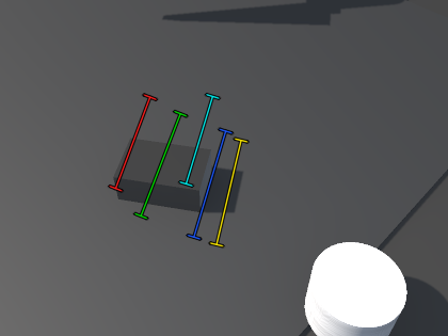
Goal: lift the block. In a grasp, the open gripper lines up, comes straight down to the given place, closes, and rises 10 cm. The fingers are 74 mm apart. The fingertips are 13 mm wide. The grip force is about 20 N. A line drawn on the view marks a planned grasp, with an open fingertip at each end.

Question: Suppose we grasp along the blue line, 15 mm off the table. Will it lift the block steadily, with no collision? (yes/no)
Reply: yes
